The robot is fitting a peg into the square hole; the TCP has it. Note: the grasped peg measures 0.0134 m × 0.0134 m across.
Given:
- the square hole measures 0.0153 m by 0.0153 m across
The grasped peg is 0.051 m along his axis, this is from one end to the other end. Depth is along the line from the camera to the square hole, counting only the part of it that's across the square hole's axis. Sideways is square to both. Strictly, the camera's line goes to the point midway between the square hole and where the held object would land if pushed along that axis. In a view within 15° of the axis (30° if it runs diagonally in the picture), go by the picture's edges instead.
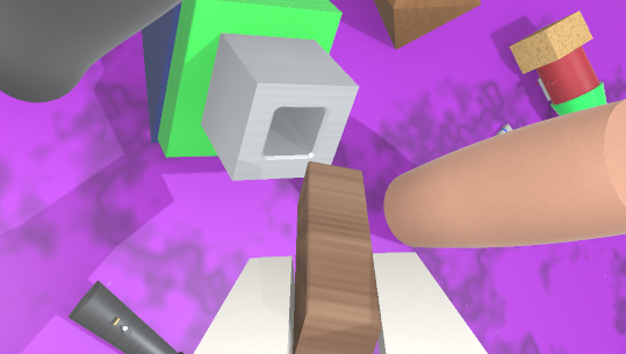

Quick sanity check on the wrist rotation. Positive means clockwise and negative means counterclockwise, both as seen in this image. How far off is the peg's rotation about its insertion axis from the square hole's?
-3.4°

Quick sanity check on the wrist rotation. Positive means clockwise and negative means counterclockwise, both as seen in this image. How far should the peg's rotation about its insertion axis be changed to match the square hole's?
3.4°

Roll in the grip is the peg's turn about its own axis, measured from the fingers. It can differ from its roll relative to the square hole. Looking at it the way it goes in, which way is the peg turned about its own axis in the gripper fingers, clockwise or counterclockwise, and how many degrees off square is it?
15.0° clockwise

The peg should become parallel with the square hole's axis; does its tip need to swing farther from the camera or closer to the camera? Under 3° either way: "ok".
Closer

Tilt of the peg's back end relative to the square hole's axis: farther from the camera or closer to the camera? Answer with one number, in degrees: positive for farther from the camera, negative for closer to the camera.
-20.7

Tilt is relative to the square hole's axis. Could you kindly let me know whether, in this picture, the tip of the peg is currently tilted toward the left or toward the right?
The tip is tilted toward the right.

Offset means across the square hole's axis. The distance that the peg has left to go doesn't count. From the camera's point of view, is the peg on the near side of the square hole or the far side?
The far side.

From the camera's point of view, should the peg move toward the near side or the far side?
Toward the near side.
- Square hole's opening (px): x=295, y=133
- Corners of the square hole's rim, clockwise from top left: x=276, y=109, x=328, y=109, x=312, y=156, x=262, y=157
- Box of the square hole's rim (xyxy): [262, 109, 328, 157]
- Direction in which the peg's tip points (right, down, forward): [0.02, -0.51, 0.86]
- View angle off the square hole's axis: 43.3°

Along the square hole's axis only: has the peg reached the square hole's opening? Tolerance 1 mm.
No
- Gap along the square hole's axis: 21.5 mm
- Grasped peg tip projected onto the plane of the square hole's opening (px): x=293, y=139
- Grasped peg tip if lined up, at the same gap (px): x=331, y=182
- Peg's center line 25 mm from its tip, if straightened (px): x=380, y=259
